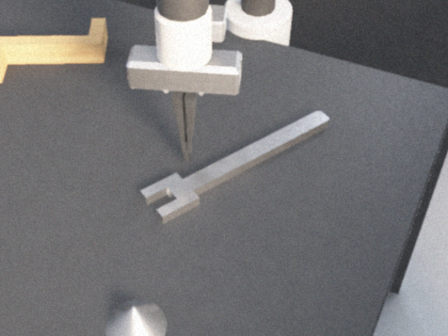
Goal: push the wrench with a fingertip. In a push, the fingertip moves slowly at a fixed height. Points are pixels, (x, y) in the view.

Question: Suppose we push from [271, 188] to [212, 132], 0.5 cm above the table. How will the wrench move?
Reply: It slides, and turns counterclockwise by about 35° (seen from above).
